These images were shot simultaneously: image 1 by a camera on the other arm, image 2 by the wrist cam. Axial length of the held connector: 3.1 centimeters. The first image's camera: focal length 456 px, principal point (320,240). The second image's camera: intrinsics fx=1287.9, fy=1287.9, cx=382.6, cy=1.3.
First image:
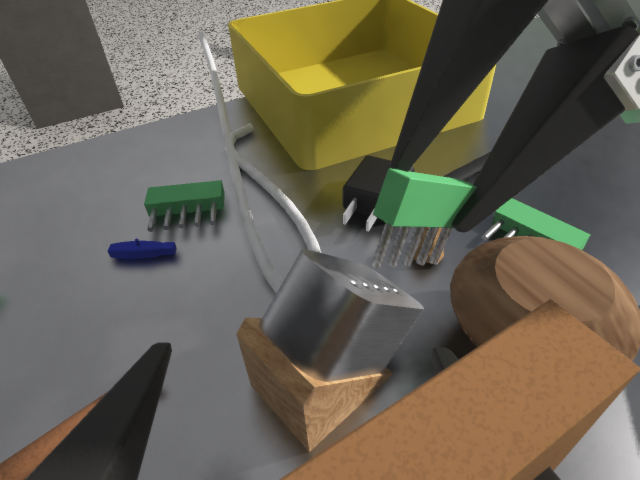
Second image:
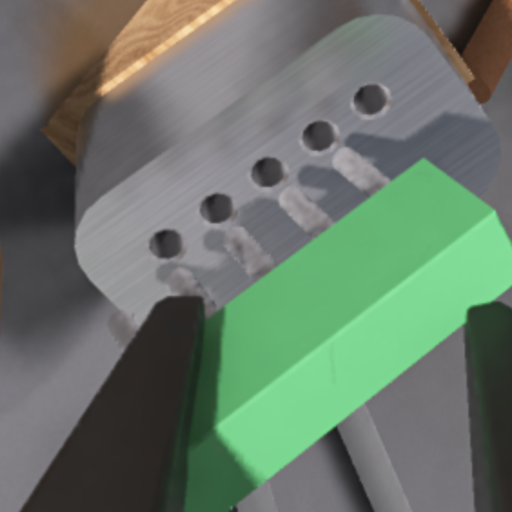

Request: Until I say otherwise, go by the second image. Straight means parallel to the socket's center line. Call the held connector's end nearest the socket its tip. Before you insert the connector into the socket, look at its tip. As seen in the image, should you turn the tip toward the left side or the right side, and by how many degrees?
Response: The right side, 15.7 degrees

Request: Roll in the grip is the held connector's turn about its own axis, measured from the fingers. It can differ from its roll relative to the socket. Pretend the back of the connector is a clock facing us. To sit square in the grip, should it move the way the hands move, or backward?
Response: It should move the way the hands move, 29.1°.

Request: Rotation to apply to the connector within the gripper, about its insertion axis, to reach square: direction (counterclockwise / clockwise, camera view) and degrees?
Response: clockwise, 29.1°

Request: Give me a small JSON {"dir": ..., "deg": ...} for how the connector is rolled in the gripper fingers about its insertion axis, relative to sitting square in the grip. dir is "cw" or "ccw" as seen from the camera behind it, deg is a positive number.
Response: {"dir": "ccw", "deg": 29.1}

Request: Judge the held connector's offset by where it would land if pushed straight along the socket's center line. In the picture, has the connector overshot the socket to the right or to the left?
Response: It has overshot to the left.

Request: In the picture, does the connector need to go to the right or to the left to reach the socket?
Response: It needs to go to the right.

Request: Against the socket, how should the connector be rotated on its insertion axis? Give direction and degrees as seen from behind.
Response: Anticlockwise 8.4°

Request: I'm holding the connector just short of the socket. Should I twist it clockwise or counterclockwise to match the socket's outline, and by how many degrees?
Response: Counterclockwise, 8.4 degrees.

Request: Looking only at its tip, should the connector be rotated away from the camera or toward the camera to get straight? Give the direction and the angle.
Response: Toward the camera, 2.0°

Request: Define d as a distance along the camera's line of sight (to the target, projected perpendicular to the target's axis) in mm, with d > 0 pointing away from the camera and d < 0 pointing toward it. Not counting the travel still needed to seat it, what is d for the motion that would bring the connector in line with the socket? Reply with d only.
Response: -0.7

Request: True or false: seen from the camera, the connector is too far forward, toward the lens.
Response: False
